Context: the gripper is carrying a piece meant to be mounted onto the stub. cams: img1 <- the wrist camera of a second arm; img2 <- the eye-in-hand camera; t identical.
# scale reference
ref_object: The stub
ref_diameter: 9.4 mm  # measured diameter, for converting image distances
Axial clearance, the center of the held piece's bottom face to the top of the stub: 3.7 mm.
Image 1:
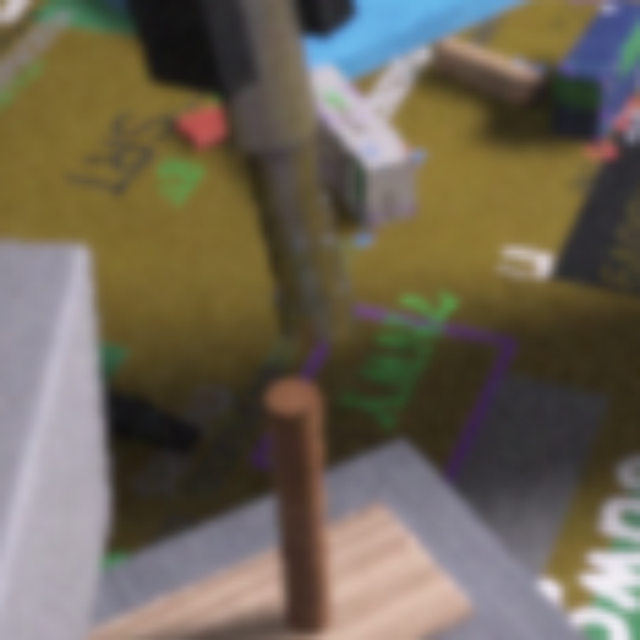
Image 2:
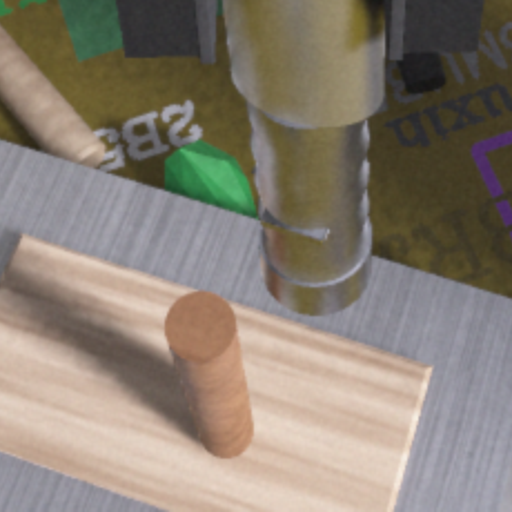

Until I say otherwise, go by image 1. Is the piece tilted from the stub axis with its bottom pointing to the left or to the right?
Right
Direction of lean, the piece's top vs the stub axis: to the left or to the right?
Left
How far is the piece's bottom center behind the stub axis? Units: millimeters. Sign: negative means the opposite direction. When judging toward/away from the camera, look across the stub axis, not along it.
16
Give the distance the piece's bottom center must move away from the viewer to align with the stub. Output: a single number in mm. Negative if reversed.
-16
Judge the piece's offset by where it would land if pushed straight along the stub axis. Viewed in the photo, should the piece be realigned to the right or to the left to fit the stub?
Left
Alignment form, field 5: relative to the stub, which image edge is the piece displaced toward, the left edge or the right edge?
Right edge
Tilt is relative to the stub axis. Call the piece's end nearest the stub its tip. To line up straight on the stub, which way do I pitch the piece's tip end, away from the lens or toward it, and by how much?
Away from the lens, 6°
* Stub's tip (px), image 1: [292, 396]
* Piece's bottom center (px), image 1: [319, 324]
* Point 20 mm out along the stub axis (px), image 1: [286, 311]
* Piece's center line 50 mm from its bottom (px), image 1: [265, 87]
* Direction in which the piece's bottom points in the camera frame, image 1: [0.20, 0.83, 0.52]
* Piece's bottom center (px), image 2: [316, 266]
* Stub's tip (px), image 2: [200, 326]
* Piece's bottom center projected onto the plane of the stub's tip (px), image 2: [316, 275]
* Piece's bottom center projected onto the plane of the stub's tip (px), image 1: [320, 339]
